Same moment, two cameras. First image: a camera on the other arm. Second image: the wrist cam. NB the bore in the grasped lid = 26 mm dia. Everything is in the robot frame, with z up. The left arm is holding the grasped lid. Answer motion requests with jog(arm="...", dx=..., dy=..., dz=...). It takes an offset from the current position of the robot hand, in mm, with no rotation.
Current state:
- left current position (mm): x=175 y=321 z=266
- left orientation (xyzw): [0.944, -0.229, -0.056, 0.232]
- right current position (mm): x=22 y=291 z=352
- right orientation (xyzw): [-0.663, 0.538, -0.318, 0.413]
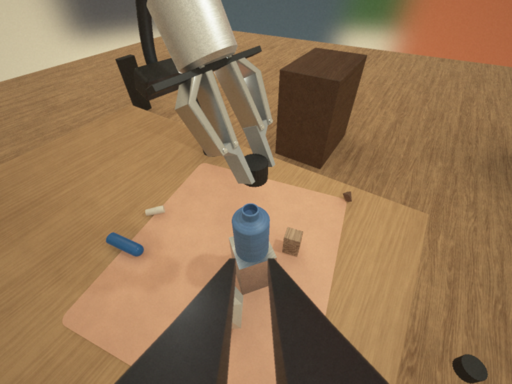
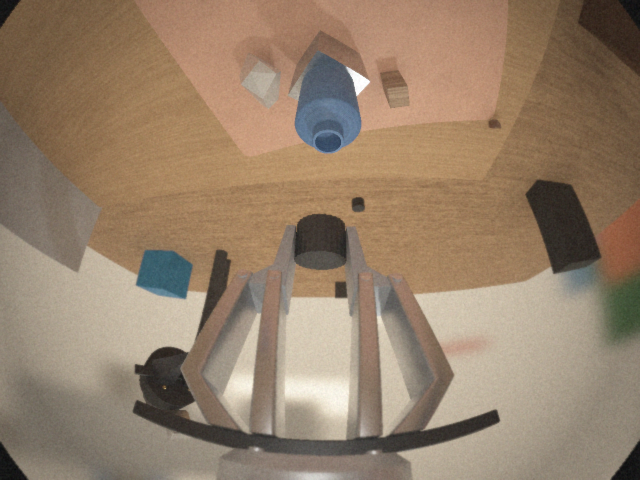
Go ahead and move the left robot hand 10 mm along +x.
jog(arm="left", dx=10, dy=0, dz=0)
